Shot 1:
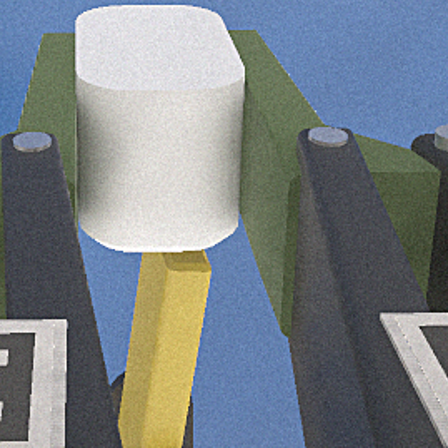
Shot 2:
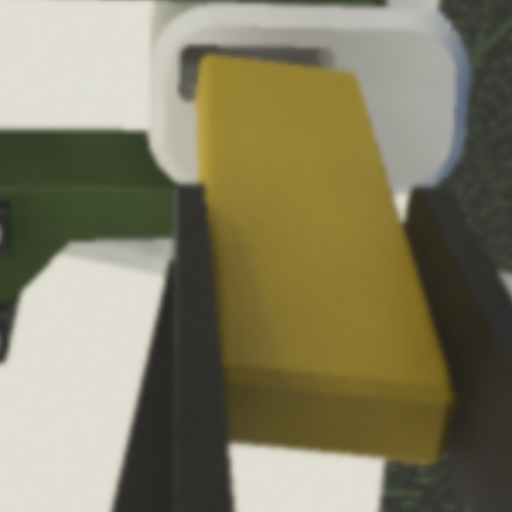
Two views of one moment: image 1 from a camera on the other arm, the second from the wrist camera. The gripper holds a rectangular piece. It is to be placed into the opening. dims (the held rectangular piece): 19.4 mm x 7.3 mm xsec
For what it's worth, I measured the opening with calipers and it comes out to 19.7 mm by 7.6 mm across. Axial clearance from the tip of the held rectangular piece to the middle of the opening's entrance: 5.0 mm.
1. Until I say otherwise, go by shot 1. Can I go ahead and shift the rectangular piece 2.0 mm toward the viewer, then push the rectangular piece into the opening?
No. Swing the rectangular piece's back end 7° to the right, pivoting on its leading end. Turn it 6° anticlockwise, as seen from its back end. Then make that move, and push it straight in.

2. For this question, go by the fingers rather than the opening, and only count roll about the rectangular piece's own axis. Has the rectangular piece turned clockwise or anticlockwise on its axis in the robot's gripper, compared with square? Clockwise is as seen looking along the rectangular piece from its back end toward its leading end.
Clockwise

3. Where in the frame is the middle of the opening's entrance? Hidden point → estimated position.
(180,213)

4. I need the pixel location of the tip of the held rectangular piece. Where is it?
(179,234)

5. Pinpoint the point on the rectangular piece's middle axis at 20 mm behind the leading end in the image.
(163,337)

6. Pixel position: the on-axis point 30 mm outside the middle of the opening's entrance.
(177,369)

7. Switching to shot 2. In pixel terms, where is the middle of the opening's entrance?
(256,75)

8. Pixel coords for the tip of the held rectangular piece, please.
(276,87)

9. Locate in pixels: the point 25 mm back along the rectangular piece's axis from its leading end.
(293,190)

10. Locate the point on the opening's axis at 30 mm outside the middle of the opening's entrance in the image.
(277,163)

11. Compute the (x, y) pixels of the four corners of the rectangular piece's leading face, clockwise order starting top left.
(208,58), (350,75), (343,115), (202,99)

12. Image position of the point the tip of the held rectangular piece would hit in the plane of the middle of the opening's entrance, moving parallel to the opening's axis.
(272,74)

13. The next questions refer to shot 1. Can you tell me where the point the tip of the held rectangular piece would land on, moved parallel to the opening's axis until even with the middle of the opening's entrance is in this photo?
(179,207)

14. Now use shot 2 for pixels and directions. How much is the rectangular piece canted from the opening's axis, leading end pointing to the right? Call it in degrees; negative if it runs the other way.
2

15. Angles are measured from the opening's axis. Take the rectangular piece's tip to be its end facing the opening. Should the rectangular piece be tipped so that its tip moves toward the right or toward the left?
Its tip should move toward the left.
